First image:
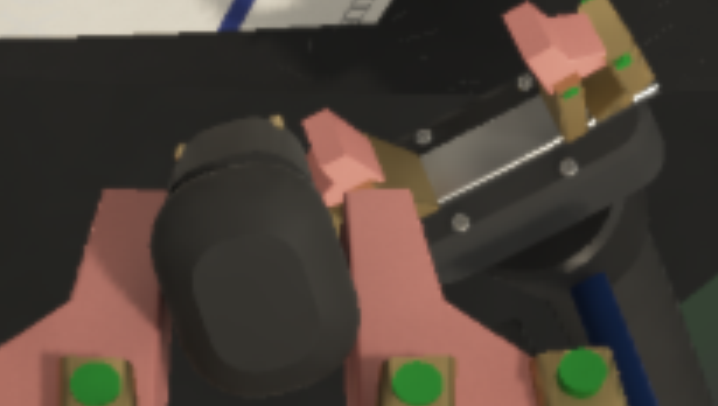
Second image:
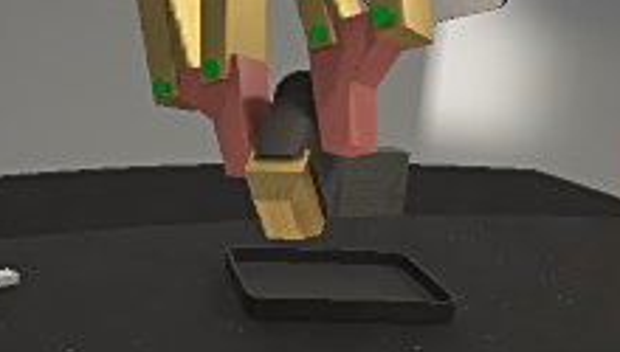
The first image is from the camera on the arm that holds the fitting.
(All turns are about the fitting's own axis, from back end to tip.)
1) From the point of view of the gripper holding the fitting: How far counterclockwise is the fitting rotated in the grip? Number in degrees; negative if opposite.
17
